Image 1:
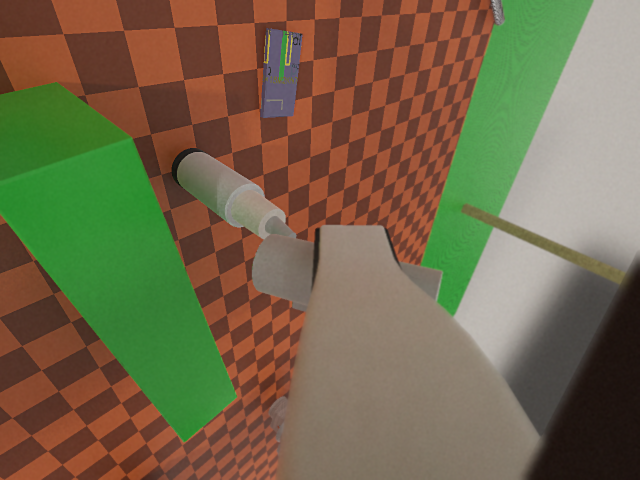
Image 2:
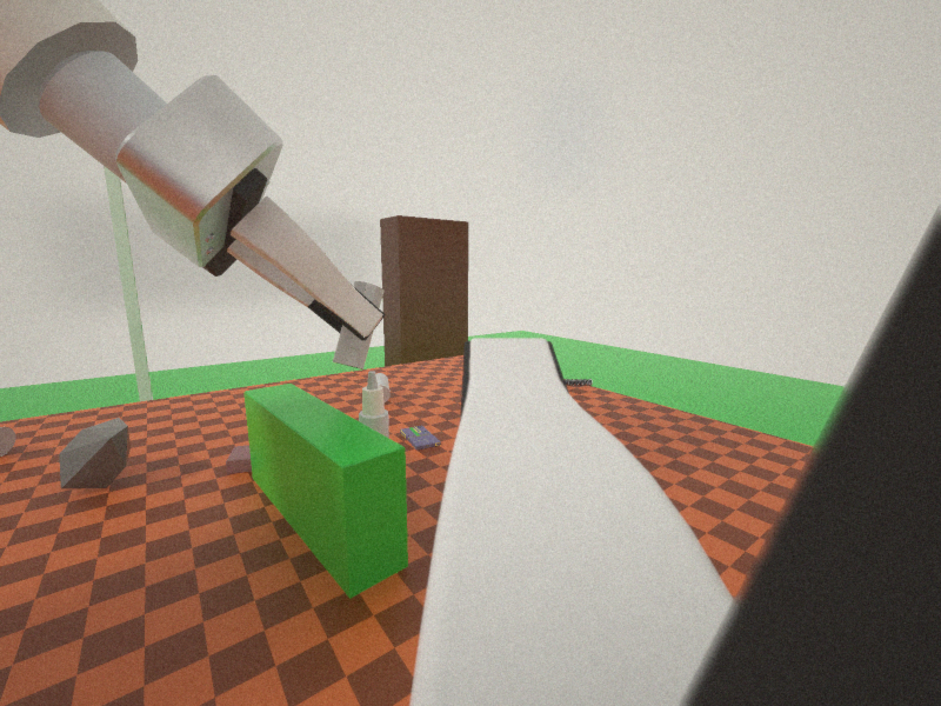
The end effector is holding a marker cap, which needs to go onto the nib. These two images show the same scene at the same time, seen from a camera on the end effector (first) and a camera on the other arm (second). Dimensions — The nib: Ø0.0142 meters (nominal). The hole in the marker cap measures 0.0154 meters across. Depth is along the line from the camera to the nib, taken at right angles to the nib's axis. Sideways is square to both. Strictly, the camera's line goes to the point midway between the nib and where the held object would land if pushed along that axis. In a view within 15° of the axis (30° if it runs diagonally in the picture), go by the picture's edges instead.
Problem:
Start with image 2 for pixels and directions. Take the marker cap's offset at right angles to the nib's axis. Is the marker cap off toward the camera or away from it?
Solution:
toward
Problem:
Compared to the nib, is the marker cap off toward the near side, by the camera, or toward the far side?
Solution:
Toward the near side, 4.5 mm.
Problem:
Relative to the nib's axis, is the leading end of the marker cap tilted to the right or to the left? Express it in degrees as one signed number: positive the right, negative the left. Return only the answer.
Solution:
-17
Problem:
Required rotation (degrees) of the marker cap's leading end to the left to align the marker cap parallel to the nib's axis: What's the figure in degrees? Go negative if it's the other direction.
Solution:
-17
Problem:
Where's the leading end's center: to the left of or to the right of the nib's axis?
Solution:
left
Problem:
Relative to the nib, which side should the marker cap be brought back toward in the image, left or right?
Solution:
Right
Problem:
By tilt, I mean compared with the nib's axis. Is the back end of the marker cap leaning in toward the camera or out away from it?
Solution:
away
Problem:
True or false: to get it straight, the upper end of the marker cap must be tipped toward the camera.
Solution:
True
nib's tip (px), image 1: [291, 238]
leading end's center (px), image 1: [268, 262]
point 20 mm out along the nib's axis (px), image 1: [332, 266]
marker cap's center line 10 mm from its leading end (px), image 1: [296, 269]
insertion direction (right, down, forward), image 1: [-0.70, -0.46, 0.54]
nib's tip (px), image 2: [371, 371]
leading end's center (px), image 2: [347, 365]
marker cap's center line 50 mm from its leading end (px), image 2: [368, 288]
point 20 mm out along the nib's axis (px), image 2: [370, 340]
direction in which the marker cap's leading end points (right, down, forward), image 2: [-0.23, 0.97, -0.11]
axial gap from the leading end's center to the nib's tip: 5.8 mm
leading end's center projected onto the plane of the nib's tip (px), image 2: [348, 374]
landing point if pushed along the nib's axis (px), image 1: [257, 253]
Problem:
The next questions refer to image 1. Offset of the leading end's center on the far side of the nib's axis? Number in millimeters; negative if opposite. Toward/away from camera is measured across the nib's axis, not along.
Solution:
-9.9
